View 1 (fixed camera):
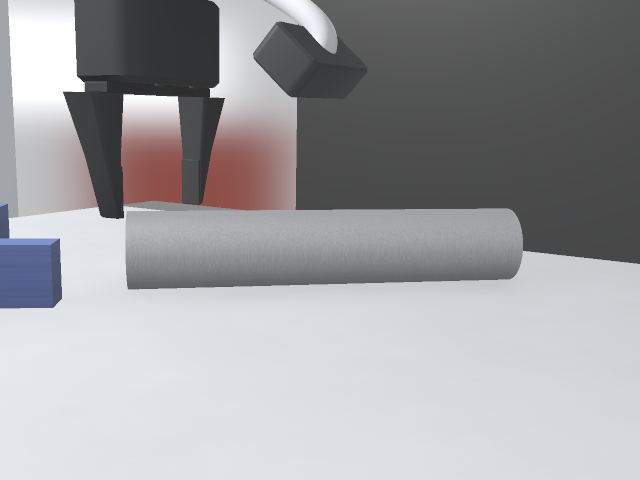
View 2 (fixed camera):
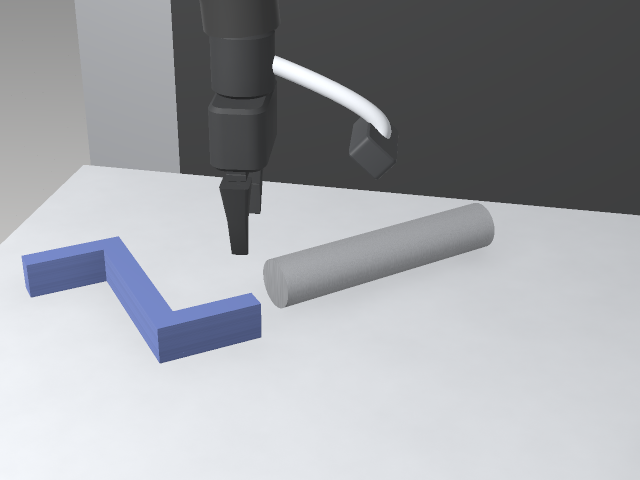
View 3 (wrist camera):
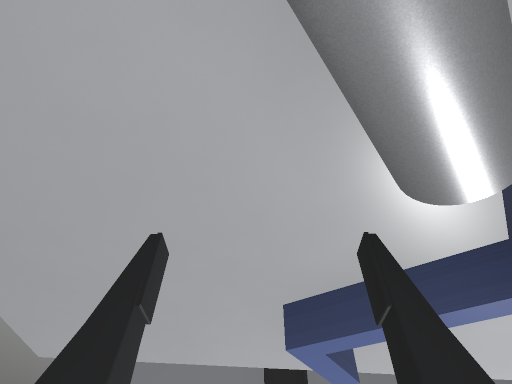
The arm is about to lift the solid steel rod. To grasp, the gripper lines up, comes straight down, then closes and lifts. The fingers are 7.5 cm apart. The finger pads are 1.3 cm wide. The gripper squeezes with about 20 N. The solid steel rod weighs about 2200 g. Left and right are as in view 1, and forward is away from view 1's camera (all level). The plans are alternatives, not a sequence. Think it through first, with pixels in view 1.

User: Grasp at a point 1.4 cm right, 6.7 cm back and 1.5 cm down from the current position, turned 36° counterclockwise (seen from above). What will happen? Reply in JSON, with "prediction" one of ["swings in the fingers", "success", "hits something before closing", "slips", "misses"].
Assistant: Open fingertips: [156, 242] and [152, 269]
Their height above the table: 1.7 cm
Way in: clear.
The fingers overlap it by 2.4 cm from their tips.
Width at the pads: 4.0 cm
Once gripped, the pads press on it head-on.
Weight: about 2200 g
Center of mass: [326, 247], 9.3 cm horizontally from the middle of where it's gripped
That's more twist than the pads can resist.
Answer: {"prediction": "swings in the fingers"}

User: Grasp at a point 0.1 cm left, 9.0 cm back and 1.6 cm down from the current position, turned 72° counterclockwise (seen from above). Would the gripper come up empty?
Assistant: Open fingertips: [75, 253] and [158, 276]
Their height above the table: 1.6 cm
Way in: clear.
The fingers overlap it by 2.0 cm from their tips.
They only catch its edge, so the first finger pushes it aside.
Answer: Yes

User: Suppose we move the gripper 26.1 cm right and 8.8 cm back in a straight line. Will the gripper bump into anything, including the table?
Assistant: Path of the gripper's tip: [155, 210] to [637, 241]
Height above the table: 3.2 cm to 3.2 cm
After 3.7 cm, a finger hits the solid steel rod at [177, 221].
Answer: Yes
